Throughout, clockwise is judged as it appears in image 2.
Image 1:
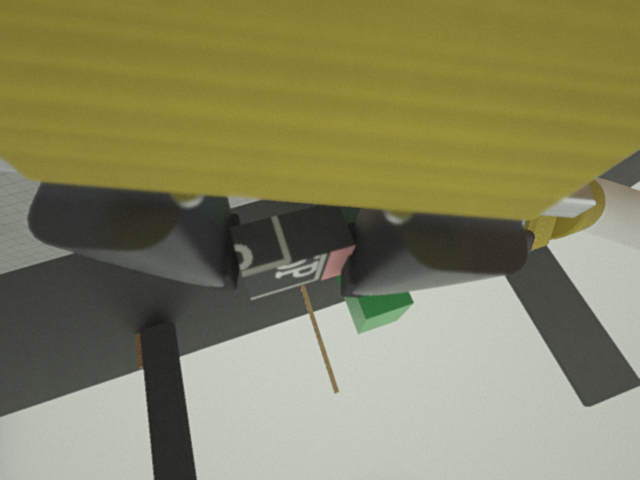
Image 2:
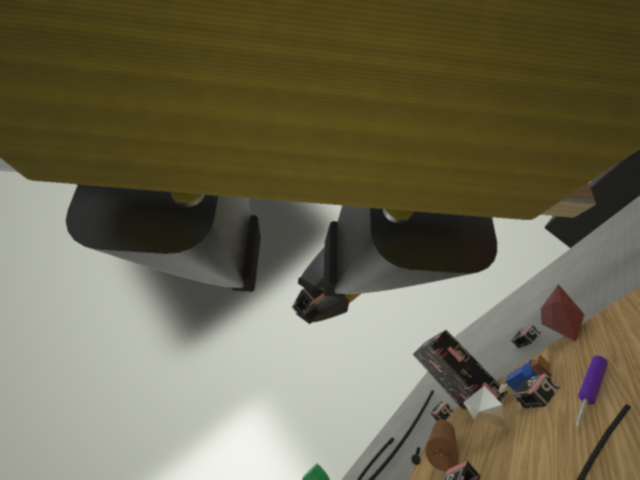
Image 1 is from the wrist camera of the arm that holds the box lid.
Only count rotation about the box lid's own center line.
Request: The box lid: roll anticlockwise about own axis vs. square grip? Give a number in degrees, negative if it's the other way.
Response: -21
